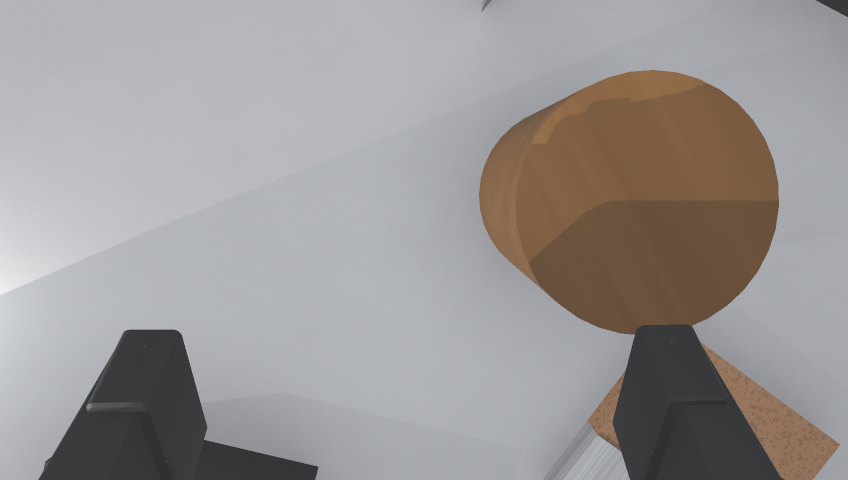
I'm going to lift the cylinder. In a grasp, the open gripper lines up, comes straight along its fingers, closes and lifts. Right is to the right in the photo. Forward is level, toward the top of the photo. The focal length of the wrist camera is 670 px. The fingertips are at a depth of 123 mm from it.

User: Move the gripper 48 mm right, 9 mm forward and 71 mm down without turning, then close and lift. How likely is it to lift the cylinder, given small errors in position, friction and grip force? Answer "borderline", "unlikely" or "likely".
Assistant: borderline

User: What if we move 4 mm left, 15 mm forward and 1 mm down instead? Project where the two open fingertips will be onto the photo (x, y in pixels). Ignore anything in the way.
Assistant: (174, 297) and (603, 293)
